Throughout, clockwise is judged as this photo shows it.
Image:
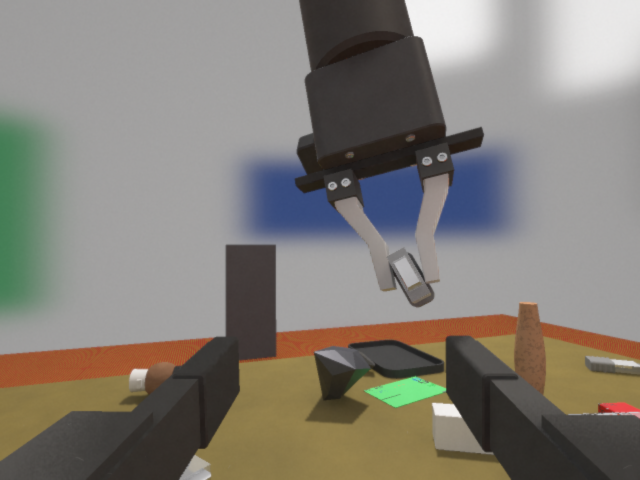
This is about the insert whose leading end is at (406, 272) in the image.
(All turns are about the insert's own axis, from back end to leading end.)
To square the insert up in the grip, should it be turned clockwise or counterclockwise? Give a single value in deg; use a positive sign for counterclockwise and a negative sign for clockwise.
-18
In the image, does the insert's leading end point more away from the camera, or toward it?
toward
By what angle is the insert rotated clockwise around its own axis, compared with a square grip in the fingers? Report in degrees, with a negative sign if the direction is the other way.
-18
